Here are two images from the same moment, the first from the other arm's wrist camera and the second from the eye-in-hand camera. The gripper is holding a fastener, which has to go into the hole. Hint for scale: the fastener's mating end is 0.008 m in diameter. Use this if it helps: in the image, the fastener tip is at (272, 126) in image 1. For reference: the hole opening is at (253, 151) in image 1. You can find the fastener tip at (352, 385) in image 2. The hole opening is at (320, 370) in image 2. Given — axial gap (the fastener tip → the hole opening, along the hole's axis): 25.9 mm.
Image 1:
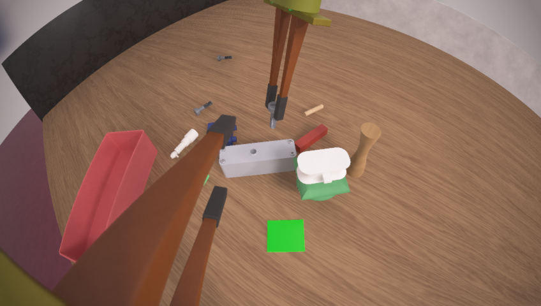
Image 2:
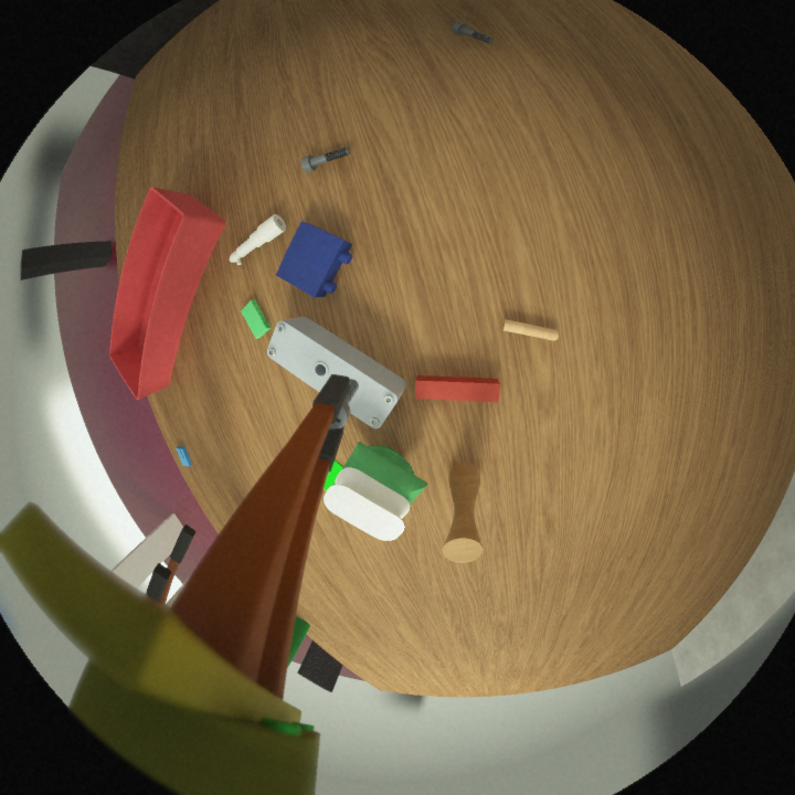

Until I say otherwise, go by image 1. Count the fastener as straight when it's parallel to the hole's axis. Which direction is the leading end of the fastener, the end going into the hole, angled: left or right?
left

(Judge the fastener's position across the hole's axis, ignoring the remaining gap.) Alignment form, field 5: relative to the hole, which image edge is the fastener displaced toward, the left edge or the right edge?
Right edge

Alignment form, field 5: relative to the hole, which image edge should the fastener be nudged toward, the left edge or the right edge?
Left edge

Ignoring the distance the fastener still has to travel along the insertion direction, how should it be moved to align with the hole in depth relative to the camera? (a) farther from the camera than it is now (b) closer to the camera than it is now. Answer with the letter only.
b

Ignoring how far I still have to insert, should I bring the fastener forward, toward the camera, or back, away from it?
I should bring it forward.
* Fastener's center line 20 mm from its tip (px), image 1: (273, 115)
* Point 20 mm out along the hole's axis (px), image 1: (251, 142)
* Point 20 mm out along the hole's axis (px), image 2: (306, 378)
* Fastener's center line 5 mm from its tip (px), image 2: (350, 388)
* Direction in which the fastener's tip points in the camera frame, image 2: [0.12, -0.41, 0.90]
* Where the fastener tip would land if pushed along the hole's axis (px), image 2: (366, 373)
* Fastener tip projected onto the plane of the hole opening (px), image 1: (273, 139)
